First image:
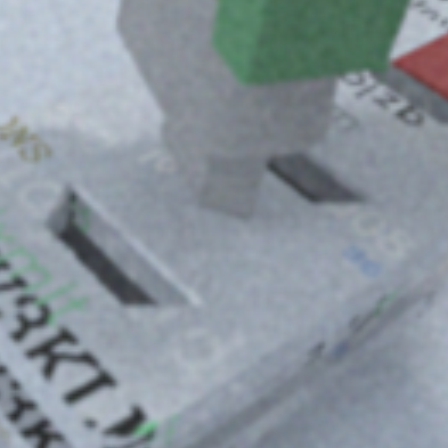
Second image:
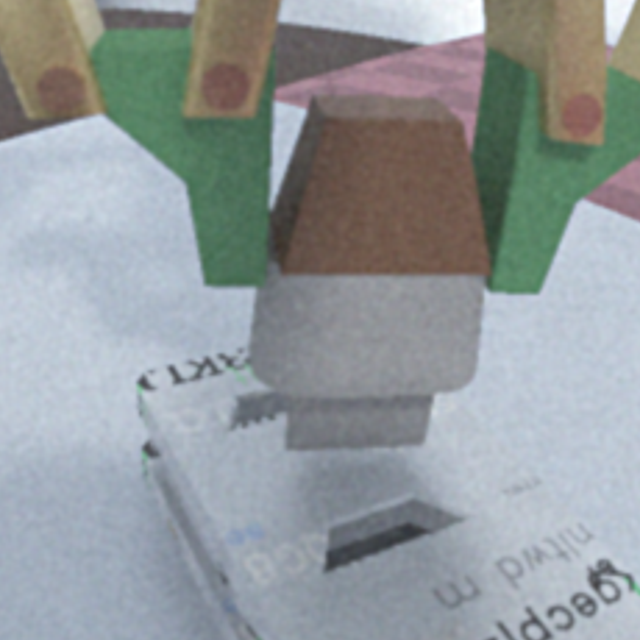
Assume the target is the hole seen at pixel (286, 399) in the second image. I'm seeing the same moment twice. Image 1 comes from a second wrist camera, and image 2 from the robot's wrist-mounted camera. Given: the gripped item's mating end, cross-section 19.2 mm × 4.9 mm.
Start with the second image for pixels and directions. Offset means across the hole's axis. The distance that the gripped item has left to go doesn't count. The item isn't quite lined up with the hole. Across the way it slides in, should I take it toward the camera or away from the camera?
away
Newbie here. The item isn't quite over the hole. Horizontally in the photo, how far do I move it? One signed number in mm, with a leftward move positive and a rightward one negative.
+10.1 mm
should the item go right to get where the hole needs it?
no
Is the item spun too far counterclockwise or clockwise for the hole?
Clockwise
